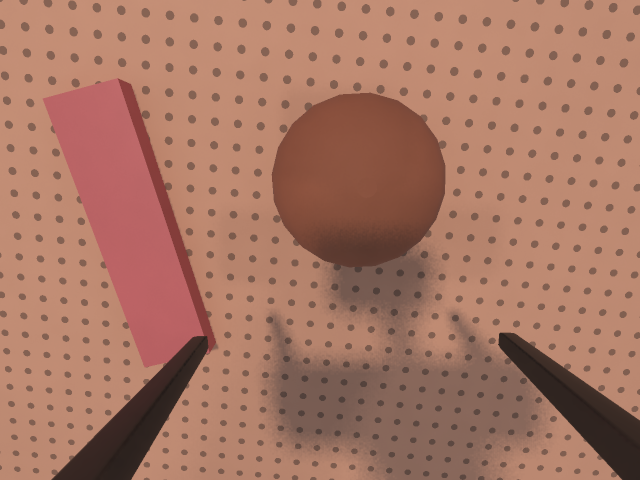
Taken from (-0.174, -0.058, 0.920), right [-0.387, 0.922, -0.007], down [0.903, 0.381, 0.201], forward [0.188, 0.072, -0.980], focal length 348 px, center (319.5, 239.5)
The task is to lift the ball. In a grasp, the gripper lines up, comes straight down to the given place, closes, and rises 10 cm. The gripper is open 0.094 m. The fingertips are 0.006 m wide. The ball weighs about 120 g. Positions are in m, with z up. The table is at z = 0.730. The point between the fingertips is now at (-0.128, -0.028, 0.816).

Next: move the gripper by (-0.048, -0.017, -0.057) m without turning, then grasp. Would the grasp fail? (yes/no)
no

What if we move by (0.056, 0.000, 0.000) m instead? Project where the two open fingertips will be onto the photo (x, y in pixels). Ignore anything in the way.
(156, 476) and (421, 474)

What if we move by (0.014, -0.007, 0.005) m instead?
(167, 378) and (465, 375)

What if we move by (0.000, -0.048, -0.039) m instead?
(130, 256) and (352, 254)
